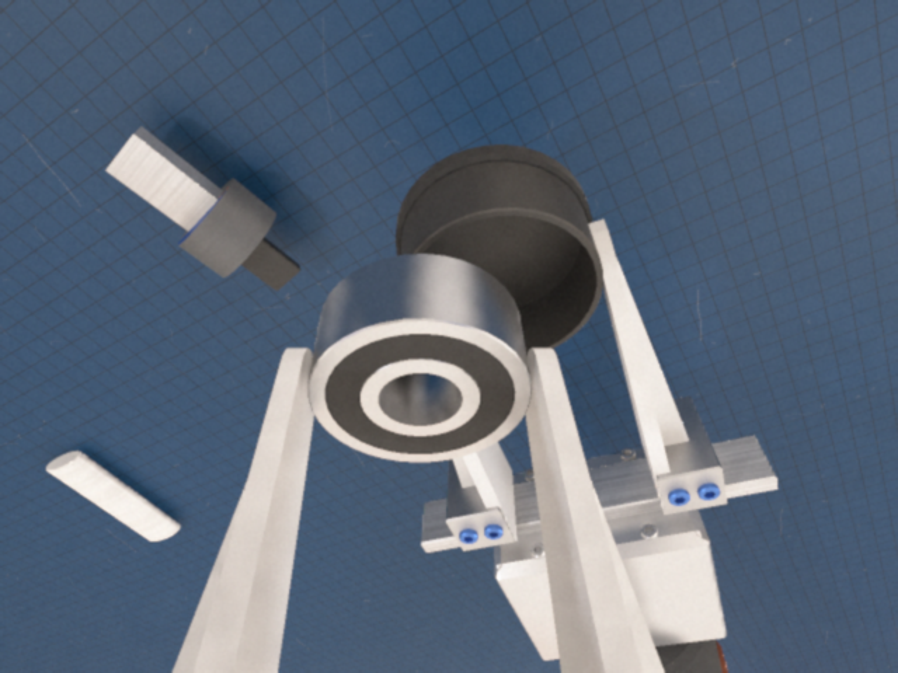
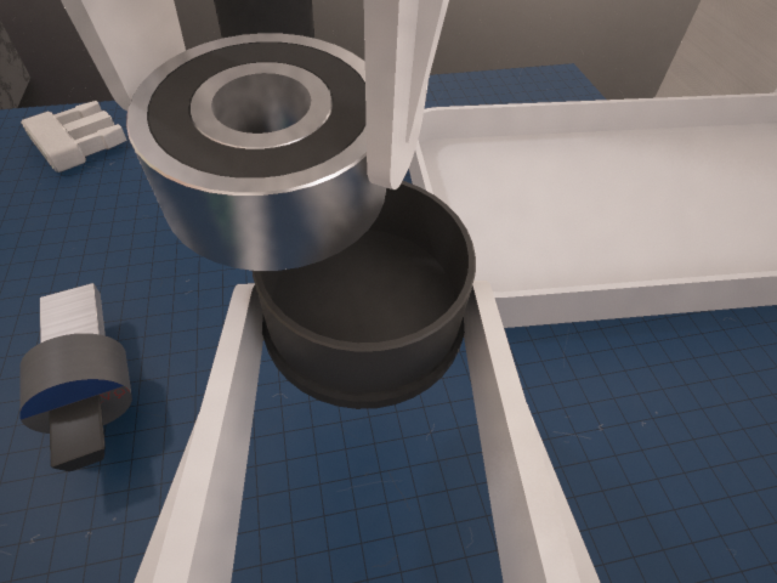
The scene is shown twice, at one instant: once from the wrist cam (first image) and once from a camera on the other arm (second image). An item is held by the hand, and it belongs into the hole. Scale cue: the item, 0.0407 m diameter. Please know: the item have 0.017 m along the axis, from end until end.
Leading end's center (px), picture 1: (420, 334)
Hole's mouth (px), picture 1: (501, 296)
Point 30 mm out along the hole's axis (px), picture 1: (517, 404)
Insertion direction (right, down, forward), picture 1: [-0.02, -0.70, 0.71]
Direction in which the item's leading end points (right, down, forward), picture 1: [-0.02, -0.70, 0.71]
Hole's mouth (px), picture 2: (364, 251)
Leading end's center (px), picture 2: (276, 182)
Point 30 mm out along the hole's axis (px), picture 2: (366, 124)
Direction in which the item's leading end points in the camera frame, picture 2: [-0.04, 0.57, 0.82]
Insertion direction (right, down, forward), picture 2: [-0.04, 0.57, 0.82]
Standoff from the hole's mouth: 12 mm
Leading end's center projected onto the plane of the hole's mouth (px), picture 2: (284, 225)
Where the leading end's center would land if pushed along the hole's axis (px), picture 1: (420, 296)
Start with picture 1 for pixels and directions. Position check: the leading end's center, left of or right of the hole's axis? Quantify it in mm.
18 mm left
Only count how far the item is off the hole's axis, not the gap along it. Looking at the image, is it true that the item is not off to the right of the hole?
Yes
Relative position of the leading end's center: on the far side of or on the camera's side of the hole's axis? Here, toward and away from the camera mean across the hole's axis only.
Camera's side
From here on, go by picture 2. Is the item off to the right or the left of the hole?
It's off to the left.
